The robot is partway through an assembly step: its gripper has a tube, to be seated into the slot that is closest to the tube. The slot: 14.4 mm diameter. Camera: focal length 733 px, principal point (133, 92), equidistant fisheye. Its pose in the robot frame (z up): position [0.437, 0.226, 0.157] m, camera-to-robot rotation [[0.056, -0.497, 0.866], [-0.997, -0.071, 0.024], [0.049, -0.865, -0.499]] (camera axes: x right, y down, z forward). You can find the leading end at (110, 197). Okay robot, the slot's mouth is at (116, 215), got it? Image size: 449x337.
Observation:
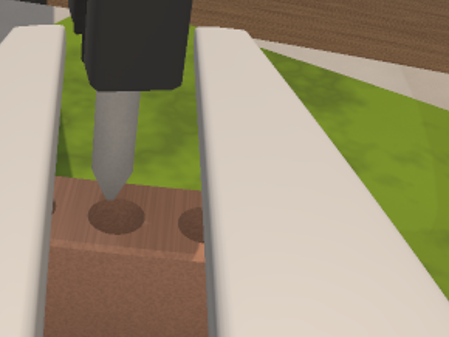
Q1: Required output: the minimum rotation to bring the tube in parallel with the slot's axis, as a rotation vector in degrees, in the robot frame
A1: [-2, 0, 0]

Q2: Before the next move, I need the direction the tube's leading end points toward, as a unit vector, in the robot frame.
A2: [0.00, 0.03, -1.00]

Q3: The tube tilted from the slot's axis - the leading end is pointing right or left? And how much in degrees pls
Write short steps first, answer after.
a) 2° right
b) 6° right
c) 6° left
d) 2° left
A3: Leading end at (110, 197)
30 mm back along its center line: (117, 97)
If it were straight, that would be at (114, 96)
The difference has a component of 3.8 px right
At about 4.26 px/mm, that's 3.8 / 4.26 = 0.9 mm
Its upper end leans asin(0.9 / 30) = 2° that way, so its leading end points left
Answer: d

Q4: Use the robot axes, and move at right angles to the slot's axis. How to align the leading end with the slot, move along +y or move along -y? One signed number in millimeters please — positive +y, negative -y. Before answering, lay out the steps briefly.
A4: Move right ≈ 1.8 mm, along [0.05, -1.00, 0.00]
Move farther from the camera ≈ -6.9 mm, along [1.00, 0.05, 0.00]
y: 1.8 × -1.0 + -6.9 × 0.05 = -2.1 mm
Answer: -2.1

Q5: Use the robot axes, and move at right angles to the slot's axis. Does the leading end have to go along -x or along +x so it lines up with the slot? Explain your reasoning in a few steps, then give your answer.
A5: Move right ≈ 1.8 mm, along [0.05, -1.00, 0.00]
Move farther from the camera ≈ -6.9 mm, along [1.00, 0.05, 0.00]
x: 1.8 × 0.05 + -6.9 × 1.0 = -6.8 mm
Answer: -x

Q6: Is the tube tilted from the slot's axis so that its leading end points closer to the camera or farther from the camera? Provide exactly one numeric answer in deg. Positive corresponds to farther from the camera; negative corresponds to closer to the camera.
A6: 0

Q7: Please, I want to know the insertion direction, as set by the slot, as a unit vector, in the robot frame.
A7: [0.00, 0.00, -1.00]

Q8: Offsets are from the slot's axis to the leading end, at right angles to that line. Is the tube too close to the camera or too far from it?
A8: Too far

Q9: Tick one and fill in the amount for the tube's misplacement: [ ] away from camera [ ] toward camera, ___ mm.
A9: Away from camera, 6.9 mm

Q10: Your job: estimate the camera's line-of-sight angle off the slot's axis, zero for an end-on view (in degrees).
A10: 50

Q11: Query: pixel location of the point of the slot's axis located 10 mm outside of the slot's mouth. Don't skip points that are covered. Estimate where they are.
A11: (117, 184)

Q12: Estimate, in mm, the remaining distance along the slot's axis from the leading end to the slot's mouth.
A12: 0.5 mm

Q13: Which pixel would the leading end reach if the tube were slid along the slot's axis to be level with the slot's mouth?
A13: (109, 198)

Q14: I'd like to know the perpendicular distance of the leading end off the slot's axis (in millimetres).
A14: 7.1
